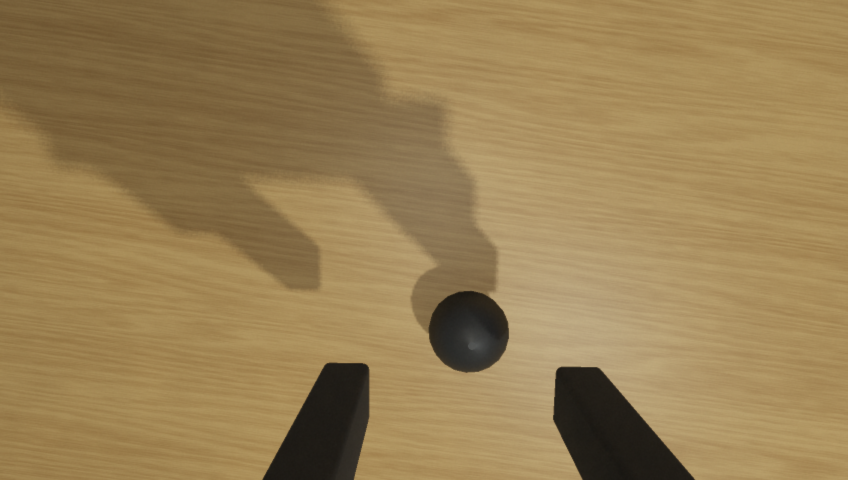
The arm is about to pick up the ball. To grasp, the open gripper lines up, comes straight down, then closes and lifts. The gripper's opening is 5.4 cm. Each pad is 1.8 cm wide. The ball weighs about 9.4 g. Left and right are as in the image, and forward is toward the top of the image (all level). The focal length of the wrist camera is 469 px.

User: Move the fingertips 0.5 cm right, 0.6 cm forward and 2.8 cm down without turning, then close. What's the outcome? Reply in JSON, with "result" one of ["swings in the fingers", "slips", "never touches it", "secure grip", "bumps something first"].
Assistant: {"result": "never touches it"}
